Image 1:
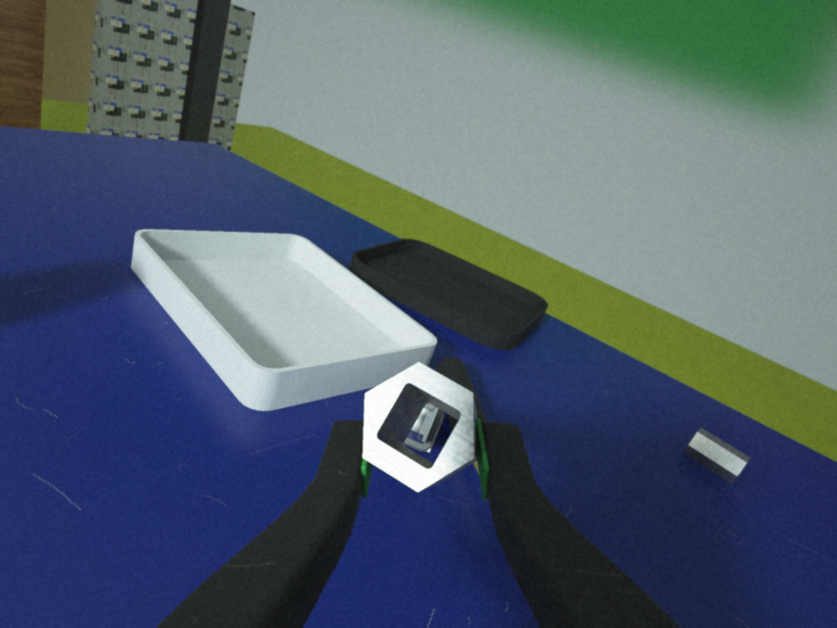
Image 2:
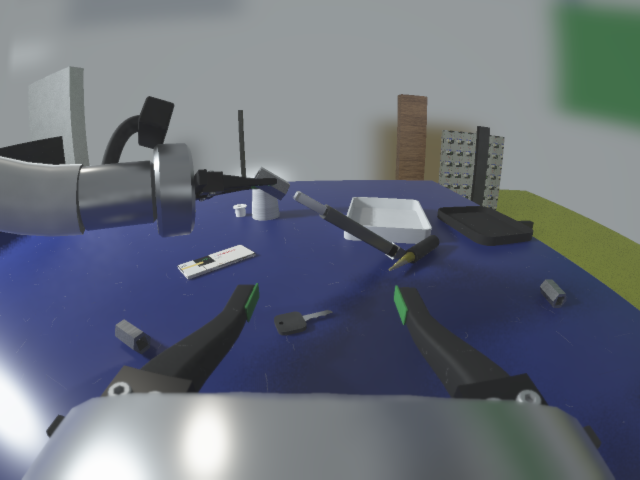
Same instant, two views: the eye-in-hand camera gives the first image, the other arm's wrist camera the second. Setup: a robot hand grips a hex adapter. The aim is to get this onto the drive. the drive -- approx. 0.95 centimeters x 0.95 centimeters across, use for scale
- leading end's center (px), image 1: [435, 435]
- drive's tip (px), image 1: [412, 416]
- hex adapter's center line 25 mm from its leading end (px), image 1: [422, 427]
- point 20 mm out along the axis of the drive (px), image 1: [410, 412]
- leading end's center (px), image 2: [284, 191]
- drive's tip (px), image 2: [295, 194]
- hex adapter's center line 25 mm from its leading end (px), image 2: [261, 178]
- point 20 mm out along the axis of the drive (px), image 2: [278, 185]
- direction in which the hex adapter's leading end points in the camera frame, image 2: [0.81, 0.44, 0.39]
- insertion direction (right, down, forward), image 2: [0.77, 0.41, 0.50]
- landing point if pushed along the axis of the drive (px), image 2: [296, 198]
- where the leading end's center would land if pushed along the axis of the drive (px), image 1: [434, 436]

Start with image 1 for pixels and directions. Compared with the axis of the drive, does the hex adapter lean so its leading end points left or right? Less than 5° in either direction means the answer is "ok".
right

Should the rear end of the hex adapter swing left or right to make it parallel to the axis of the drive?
right

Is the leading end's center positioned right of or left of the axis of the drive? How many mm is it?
right, 5 mm

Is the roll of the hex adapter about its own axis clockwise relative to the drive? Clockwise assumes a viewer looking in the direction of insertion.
yes

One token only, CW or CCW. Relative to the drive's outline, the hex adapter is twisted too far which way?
CW

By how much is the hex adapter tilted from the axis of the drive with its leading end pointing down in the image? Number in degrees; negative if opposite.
+3

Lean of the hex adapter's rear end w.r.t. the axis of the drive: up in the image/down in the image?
up

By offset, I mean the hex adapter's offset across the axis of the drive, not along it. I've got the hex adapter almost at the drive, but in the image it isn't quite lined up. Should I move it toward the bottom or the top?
top

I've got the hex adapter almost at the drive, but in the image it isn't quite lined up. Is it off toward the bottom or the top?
bottom
